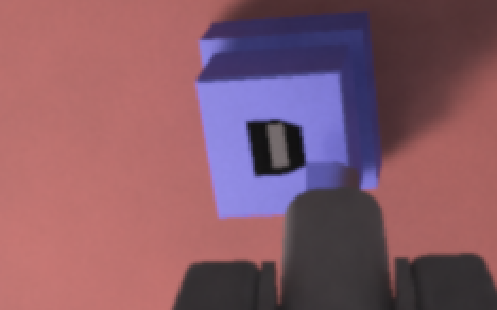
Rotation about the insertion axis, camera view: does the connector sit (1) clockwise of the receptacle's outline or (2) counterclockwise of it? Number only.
1
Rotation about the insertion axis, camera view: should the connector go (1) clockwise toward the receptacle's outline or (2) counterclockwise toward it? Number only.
2
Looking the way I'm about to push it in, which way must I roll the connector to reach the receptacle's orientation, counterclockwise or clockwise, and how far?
Counterclockwise, 4°.
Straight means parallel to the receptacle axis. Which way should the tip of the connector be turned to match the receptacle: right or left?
Right
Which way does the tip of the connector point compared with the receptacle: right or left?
Left
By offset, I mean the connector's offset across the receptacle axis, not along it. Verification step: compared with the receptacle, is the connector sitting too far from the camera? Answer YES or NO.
YES
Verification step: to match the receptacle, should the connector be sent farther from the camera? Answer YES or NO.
NO
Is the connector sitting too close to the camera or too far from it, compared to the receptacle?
Too far
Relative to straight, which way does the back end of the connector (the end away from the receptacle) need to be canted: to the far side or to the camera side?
Far side
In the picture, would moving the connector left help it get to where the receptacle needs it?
Yes
